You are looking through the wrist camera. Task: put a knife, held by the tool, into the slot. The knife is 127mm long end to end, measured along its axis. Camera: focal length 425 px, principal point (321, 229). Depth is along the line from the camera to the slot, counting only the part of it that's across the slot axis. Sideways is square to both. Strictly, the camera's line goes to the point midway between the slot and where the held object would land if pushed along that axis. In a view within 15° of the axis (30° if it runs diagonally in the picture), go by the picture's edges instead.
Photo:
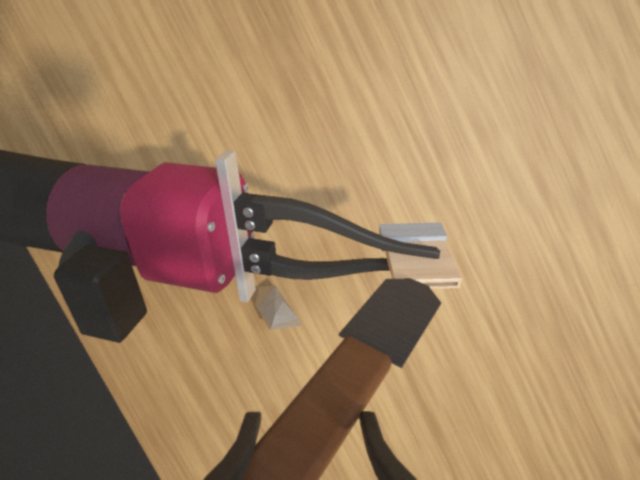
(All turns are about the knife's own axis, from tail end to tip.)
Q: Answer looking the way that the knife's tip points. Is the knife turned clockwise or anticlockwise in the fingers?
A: clockwise
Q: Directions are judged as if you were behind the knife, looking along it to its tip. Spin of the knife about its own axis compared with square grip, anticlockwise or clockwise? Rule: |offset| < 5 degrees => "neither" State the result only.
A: neither
